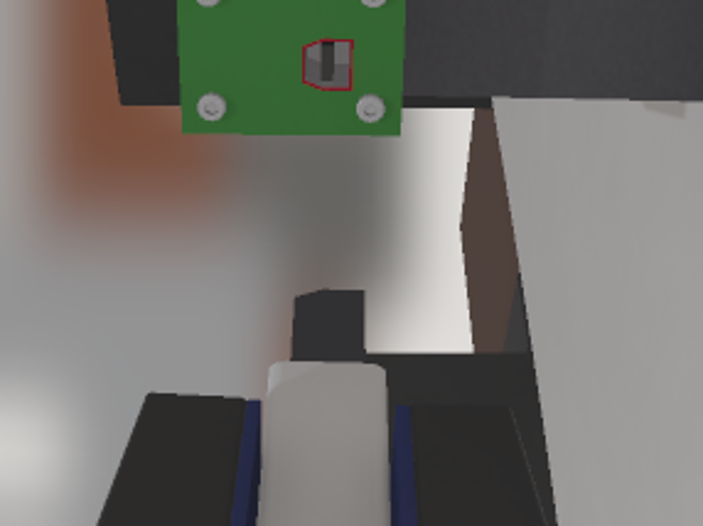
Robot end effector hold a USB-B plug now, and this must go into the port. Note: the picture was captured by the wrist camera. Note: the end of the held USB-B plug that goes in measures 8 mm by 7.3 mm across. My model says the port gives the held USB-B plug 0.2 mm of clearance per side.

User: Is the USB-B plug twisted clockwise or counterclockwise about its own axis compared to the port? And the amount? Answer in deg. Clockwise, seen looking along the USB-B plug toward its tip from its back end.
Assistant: Clockwise, 1°
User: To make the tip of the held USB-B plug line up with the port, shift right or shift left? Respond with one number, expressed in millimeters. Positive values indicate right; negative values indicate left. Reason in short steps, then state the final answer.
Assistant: Tip at (328, 316), port at (327, 64)
Gap along the axis ≈ 78.7 mm
Pushed straight in, it lands at (330, 61)
Its miss has a component of 3.5 px right
Scale that way ≈ 5.85 px/mm
Offset = 3.5 / 5.85 = 0.6 mm
So: -0.6
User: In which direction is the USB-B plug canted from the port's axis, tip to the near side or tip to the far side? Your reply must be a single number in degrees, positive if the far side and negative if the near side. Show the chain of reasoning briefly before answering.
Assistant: If it were straight, the USB-B plug would be seen about 33° from end-on
It's seen about 42° from end-on
Its back end leans 42 - 33 = 9° to the far side, so its tip points to the near side
So: -9
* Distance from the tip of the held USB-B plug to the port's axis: 0.8 mm
